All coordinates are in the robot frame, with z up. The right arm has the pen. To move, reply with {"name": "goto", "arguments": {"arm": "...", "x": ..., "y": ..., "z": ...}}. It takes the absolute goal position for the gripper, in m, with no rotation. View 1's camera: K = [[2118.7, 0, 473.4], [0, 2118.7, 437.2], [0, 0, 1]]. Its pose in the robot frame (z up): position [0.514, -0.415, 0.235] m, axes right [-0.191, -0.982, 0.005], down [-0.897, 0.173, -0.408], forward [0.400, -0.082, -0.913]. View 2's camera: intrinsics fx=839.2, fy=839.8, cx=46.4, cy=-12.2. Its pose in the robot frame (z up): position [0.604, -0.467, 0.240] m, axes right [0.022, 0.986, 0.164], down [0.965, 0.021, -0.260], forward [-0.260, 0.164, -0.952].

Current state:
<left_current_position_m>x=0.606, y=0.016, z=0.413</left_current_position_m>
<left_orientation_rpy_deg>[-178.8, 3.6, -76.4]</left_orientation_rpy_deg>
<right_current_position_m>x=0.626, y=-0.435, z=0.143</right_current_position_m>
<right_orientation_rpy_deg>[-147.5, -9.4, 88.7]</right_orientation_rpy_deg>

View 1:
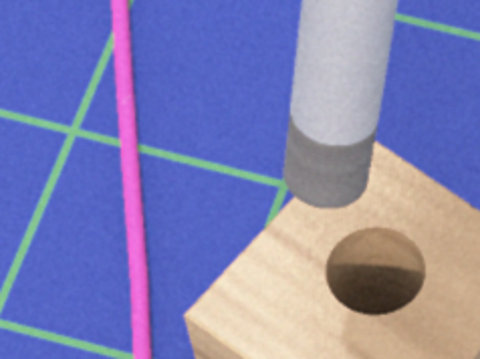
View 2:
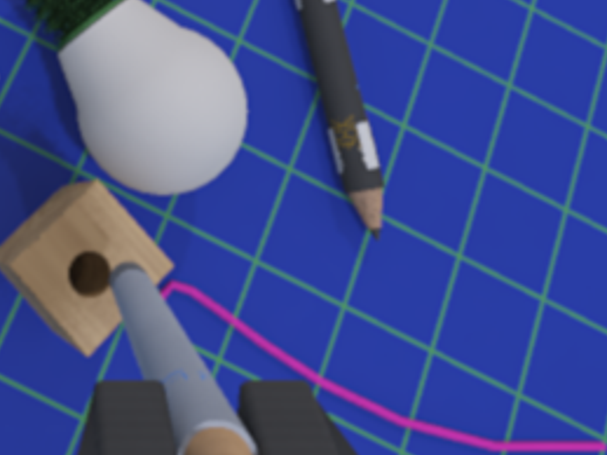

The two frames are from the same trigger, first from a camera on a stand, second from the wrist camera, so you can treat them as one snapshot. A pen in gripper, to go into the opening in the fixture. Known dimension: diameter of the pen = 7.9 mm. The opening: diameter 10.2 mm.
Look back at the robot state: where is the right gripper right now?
x=0.626, y=-0.435, z=0.143

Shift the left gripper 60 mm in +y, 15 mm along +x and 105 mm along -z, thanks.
{"name": "goto", "arguments": {"arm": "left", "x": 0.621, "y": 0.076, "z": 0.308}}

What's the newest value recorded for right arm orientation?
[-147.5, -9.4, 88.7]

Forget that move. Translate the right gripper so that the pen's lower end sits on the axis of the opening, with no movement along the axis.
{"name": "goto", "arguments": {"arm": "right", "x": 0.626, "y": -0.439, "z": 0.143}}
